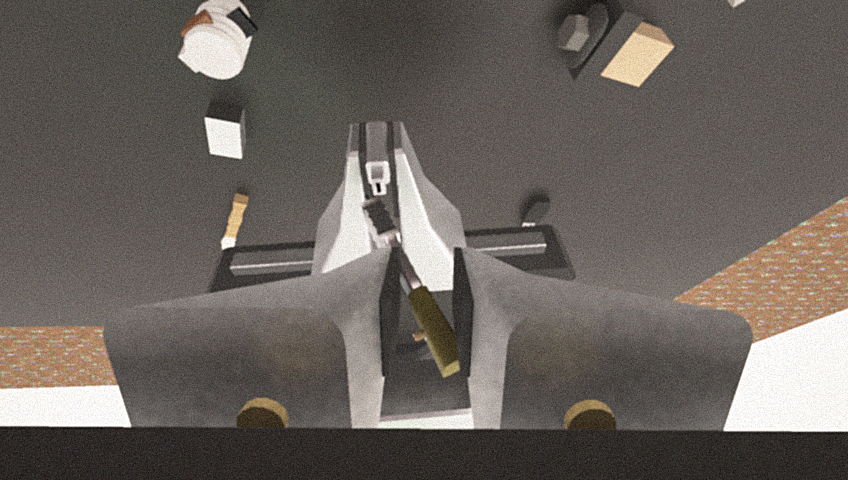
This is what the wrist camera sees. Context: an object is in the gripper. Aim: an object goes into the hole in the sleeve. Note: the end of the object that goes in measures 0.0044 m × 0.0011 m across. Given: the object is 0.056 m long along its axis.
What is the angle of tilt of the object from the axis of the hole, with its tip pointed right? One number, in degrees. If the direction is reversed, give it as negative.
-21.5

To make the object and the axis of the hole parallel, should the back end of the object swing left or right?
left

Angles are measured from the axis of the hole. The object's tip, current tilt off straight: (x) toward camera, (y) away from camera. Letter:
y

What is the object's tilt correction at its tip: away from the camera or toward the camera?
The tip needs 2.8° toward the camera.

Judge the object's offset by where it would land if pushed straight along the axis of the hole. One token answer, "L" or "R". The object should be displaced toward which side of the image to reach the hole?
R

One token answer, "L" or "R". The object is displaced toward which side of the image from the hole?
L

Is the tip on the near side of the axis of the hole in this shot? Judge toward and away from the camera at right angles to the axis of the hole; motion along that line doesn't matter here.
no
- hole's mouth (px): (378, 187)
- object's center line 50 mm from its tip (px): (443, 344)
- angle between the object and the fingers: 44.8°
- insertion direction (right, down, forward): [-0.08, -0.84, 0.54]
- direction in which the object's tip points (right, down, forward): [-0.44, -0.75, 0.49]
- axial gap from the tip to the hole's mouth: 3 mm
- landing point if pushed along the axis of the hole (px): (366, 191)
